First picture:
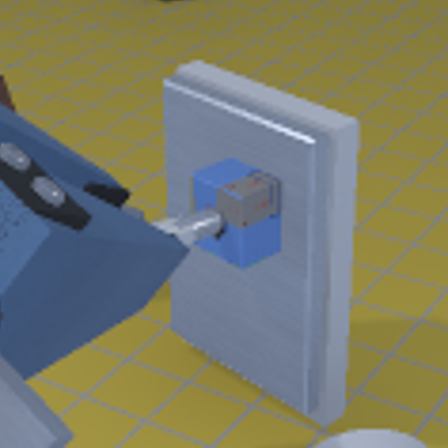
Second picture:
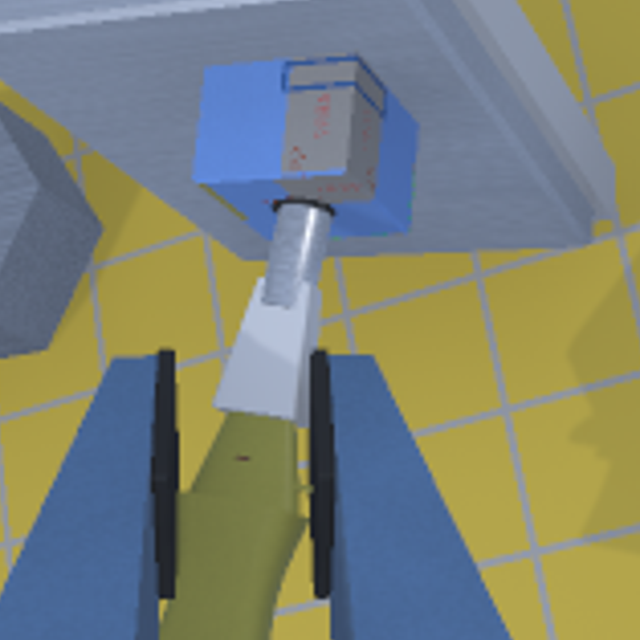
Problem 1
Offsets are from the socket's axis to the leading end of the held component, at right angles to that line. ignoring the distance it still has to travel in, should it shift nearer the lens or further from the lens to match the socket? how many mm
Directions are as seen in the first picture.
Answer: further from the lens, 2 mm

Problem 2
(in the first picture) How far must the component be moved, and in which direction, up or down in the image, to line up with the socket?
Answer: 1 mm down

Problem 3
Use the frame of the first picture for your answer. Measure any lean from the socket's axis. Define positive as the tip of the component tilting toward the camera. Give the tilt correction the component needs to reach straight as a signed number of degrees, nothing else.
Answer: -7
